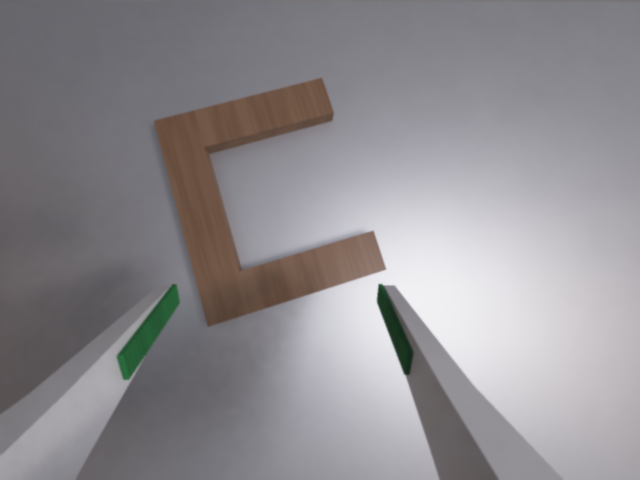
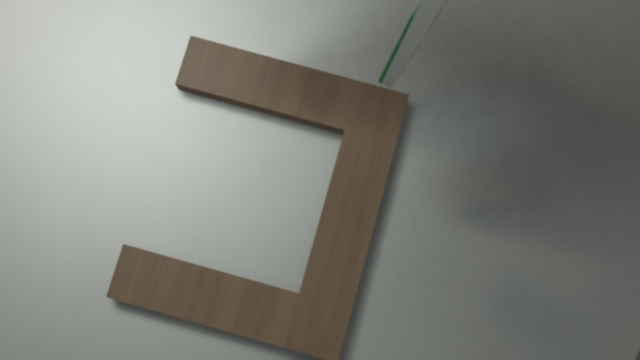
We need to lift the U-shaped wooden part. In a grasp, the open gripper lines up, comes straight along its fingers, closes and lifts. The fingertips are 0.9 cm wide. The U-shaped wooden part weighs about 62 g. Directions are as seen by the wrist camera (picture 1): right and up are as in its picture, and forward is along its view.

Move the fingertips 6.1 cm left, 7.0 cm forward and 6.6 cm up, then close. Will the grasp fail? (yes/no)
yes
